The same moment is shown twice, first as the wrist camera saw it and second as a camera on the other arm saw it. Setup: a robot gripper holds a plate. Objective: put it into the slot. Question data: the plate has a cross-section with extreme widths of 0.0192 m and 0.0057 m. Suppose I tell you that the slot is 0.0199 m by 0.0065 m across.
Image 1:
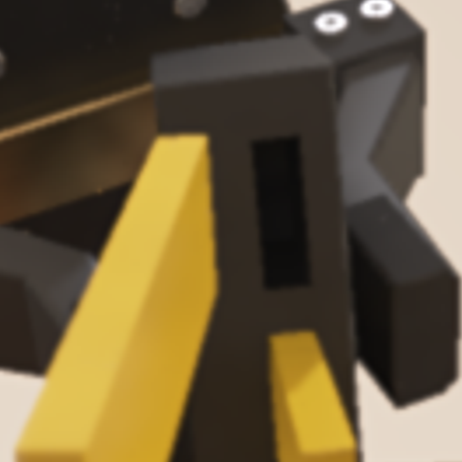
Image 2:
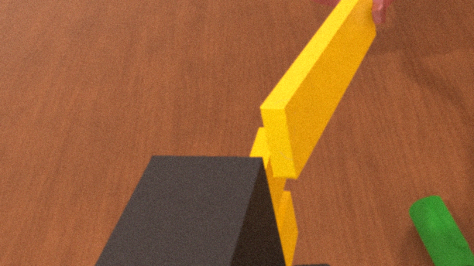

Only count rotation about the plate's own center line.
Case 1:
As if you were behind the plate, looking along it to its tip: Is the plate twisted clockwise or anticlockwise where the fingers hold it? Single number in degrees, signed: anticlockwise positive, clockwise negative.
5
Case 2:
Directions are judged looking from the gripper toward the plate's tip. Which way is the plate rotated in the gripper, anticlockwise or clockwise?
Anticlockwise
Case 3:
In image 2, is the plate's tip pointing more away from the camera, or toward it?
Toward
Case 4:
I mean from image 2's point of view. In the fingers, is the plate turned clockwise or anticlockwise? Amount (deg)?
Clockwise, 5°
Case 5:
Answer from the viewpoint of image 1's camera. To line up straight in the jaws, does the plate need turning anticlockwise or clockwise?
Clockwise
